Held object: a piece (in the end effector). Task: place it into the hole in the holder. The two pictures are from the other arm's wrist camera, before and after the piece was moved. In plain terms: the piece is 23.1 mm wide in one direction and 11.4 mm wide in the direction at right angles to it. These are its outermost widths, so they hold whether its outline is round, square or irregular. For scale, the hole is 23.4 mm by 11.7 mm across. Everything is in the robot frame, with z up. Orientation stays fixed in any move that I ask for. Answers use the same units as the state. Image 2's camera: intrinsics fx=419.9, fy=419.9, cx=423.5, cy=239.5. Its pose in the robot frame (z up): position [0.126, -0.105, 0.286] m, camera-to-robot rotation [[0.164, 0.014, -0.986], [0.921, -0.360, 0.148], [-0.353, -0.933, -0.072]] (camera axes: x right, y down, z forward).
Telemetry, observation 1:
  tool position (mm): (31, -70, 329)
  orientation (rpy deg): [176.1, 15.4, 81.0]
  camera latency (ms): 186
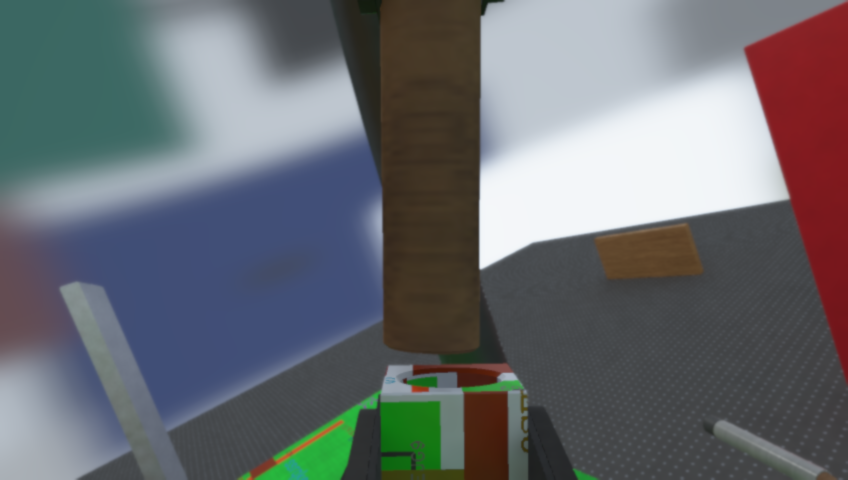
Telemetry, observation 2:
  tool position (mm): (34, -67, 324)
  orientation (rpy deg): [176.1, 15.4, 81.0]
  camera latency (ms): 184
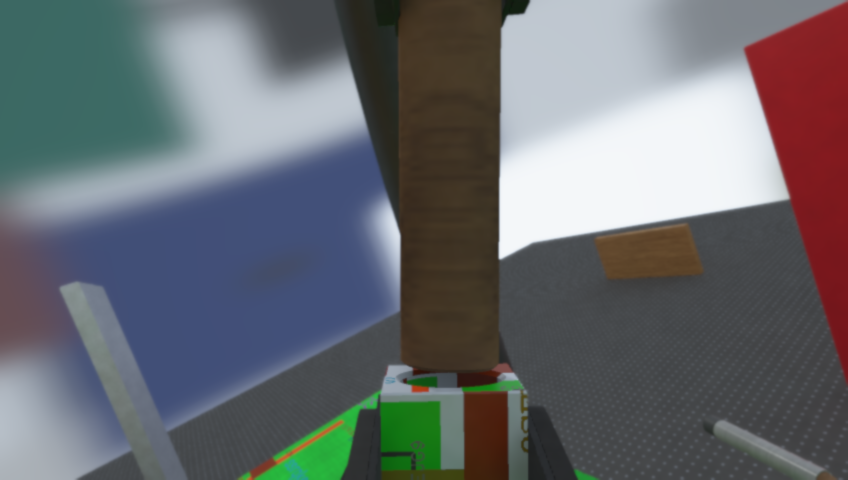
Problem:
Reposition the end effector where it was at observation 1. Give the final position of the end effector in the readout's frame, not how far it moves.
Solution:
(31, -70, 329)
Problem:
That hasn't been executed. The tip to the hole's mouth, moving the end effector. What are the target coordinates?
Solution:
(37, -68, 322)
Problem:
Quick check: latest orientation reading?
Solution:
[176.1, 15.4, 81.0]
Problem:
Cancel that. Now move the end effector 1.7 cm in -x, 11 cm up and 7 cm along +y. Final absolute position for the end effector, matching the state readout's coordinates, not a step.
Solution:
(17, 3, 434)
